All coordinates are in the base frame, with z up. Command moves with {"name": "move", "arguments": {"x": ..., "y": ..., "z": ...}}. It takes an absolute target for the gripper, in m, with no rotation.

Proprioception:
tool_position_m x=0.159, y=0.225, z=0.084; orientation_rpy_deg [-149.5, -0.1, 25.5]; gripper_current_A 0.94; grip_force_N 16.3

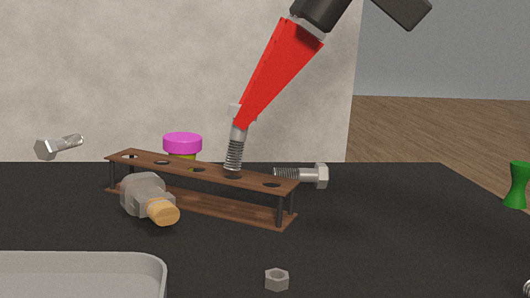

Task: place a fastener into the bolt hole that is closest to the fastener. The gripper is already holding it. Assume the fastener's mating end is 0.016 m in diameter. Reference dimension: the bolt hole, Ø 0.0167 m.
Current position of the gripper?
x=0.159, y=0.225, z=0.084

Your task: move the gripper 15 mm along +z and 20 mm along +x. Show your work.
Now at x=0.159, y=0.225, z=0.084
Move by x=0.020, y=0.000, z=0.015
x: 0.159 + 0.020 = 0.179
y: 0.225 + 0.000 = 0.225
z: 0.084 + 0.015 = 0.099
Final answer: {"name": "move", "arguments": {"x": 0.179, "y": 0.225, "z": 0.099}}
